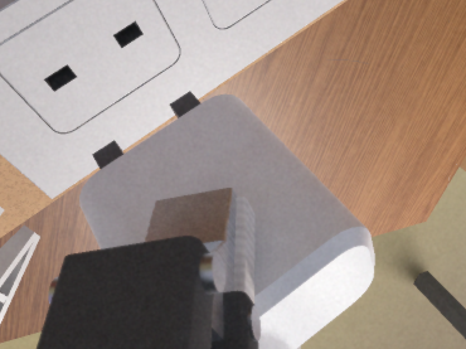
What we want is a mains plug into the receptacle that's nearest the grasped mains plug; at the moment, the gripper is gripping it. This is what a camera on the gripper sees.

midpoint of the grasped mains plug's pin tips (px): [144, 125]
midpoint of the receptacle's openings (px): [95, 56]
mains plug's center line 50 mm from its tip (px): [248, 273]
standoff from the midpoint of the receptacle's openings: 29.5 mm
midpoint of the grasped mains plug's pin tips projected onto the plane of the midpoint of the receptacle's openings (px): [104, 68]
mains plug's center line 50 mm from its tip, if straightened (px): [247, 275]
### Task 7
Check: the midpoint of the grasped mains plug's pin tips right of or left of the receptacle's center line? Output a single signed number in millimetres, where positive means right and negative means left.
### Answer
0.4
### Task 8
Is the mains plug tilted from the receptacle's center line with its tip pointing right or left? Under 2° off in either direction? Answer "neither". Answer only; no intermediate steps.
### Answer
neither
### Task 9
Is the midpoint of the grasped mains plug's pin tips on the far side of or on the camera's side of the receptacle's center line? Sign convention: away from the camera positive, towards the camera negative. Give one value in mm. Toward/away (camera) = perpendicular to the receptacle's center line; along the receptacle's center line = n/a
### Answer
5.0
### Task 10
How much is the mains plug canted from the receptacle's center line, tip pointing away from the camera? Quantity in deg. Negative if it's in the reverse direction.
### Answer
0
